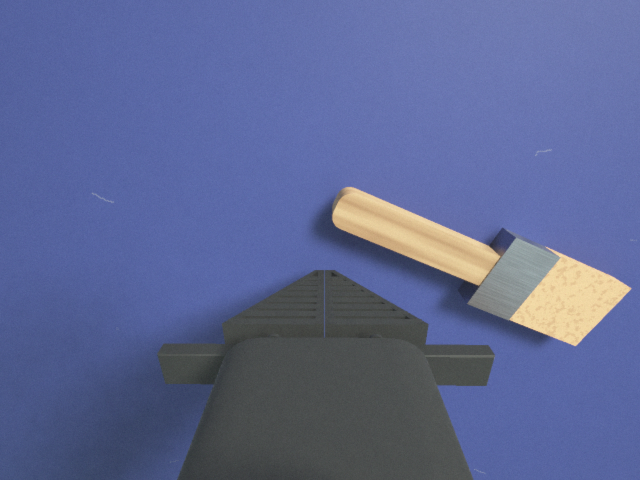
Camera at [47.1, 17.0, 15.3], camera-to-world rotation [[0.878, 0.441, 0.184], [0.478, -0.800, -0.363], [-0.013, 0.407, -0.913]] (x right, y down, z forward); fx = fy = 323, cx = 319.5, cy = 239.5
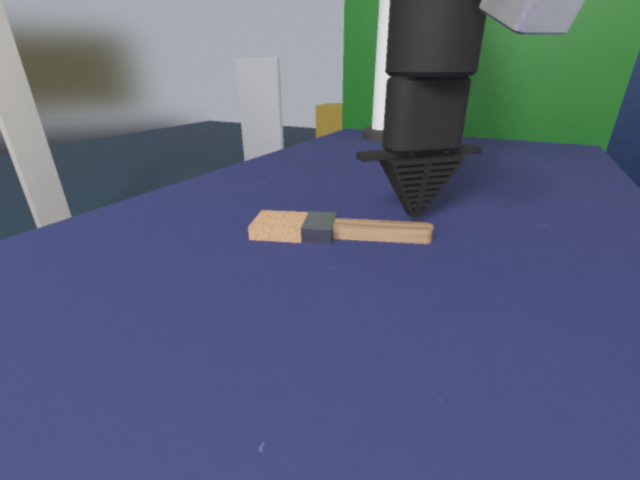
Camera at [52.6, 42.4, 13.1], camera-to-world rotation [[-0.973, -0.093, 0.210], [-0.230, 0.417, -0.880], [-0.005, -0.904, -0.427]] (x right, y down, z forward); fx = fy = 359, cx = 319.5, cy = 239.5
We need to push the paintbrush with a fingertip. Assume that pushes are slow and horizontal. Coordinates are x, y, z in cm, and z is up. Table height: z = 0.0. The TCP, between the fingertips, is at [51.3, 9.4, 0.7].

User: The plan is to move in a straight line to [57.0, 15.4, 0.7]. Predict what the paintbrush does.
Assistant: It slides, and turns clockwise by about 30° (seen from above).

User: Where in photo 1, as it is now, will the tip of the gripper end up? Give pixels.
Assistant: [485, 235]

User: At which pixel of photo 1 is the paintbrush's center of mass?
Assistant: [493, 269]

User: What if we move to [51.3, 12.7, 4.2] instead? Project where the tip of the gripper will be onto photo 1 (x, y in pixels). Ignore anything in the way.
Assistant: [366, 262]
